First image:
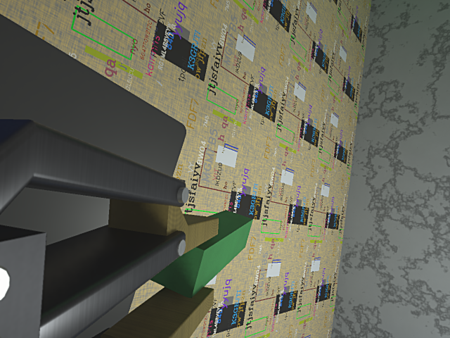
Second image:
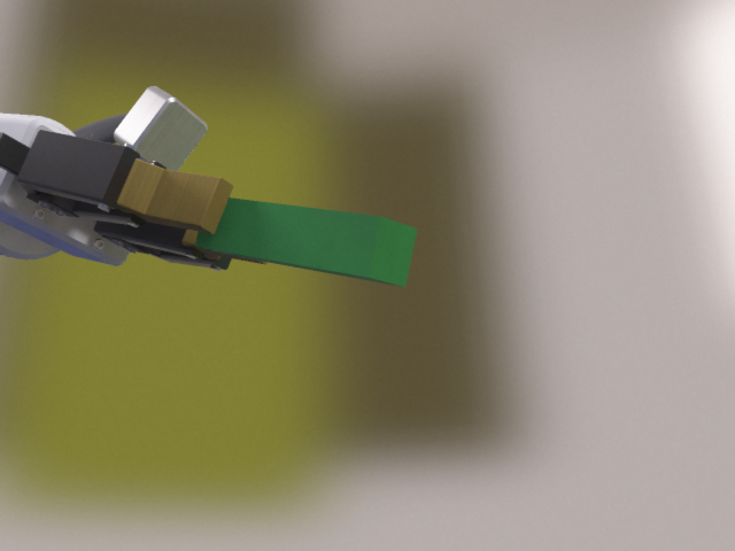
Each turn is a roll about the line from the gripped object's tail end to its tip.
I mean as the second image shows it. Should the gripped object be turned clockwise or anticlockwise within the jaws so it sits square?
clockwise

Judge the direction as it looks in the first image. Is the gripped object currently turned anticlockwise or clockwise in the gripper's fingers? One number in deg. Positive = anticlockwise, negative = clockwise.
-12

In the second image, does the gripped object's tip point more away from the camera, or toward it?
toward

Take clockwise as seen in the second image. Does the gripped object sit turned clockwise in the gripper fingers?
no

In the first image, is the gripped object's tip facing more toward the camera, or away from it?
away

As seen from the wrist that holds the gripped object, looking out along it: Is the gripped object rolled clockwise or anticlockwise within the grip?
clockwise
